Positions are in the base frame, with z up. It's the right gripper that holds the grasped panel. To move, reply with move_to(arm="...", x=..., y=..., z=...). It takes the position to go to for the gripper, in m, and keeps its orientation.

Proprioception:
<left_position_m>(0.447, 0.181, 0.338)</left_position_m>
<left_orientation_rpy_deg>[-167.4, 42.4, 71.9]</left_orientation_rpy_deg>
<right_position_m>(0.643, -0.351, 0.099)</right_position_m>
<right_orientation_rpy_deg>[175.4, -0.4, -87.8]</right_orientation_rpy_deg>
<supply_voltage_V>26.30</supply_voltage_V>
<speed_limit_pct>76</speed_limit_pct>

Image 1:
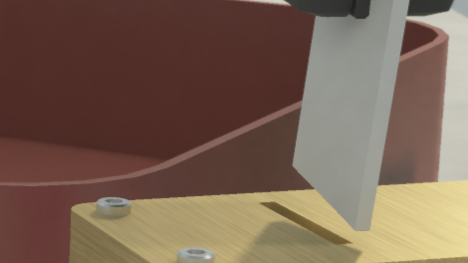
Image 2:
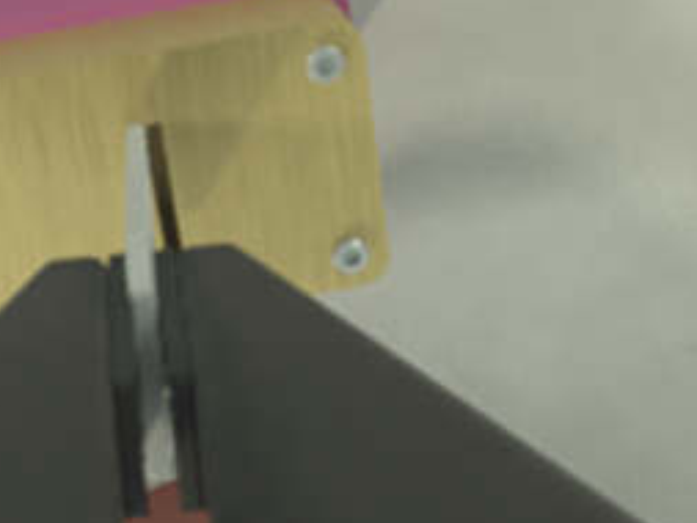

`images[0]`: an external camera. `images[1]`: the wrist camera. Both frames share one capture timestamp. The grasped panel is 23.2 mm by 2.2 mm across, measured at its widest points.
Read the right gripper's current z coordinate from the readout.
0.099
